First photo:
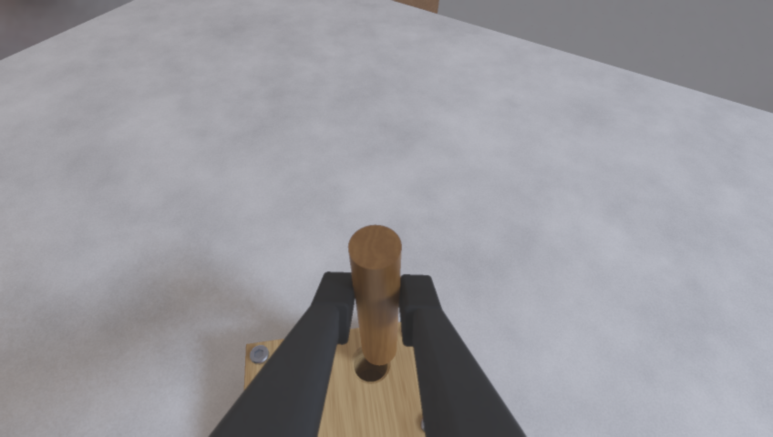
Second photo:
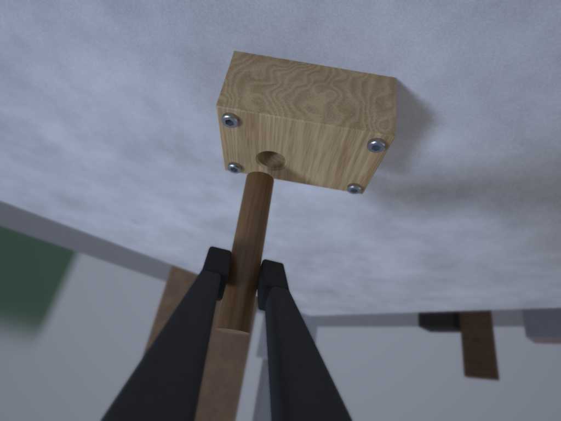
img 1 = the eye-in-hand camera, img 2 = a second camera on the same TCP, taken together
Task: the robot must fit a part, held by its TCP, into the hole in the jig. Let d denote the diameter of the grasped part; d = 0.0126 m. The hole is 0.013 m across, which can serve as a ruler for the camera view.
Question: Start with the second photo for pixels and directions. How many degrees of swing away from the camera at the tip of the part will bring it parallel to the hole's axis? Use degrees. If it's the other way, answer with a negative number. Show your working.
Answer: If it were straight, the part would be seen about 59° from end-on
It's seen about 59° from end-on
Its back end leans 59 - 59 = 0°
Final answer: 0
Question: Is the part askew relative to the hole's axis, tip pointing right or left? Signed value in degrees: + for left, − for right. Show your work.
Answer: Tip at [260, 179]
50 mm back along its center line: [240, 289]
If it were straight, that would be at [235, 288]
The difference has a component of 4.9 px right
At about 2.61 px/mm, that's 4.9 / 2.61 = 1.9 mm
Its back end leans asin(1.9 / 50) = 2° that way, so its tip points left
Final answer: 2
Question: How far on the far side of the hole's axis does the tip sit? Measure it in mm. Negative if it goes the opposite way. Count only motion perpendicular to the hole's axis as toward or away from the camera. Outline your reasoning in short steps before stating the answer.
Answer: The second photo: tip at [260, 179], hole at [271, 161]
The first photo: tip at [379, 347], hole at [370, 363]
Let g be the gap along the axis, d the offset away from the second photo's camera, and s the offset to the right in the second photo
s ≈ -3.2 mm
In the second photo it looks 8.9 mm out along the axis: 0.82 g + 0.57 d + 0.01 s = 8.9
In the first photo it looks 5.3 mm out along the axis: 0.3 g + 0.95 d - 0.06 s = 5.3
Solving: g = 9.2 mm, d = 2.5 mm
Final answer: 2.5
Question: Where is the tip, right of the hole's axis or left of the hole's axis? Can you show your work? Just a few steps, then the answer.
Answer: Tip at [260, 179], hole at [271, 161]
Gap along the axis ≈ 9.1 mm
Pushed straight in, it lands at [263, 162]
Its miss has a component of 7.1 px left
Scale that way ≈ 2.18 px/mm
Offset = 7.1 / 2.18 = 3.3 mm
Final answer: Left
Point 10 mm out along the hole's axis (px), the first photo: [370, 354]
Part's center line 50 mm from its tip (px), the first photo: [376, 279]
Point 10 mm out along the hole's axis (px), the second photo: [267, 179]
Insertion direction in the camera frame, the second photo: [0.16, -0.88, 0.46]
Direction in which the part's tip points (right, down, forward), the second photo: [0.13, -0.89, 0.44]
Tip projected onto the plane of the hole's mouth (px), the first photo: [379, 356]
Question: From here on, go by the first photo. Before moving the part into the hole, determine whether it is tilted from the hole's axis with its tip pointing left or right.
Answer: Right
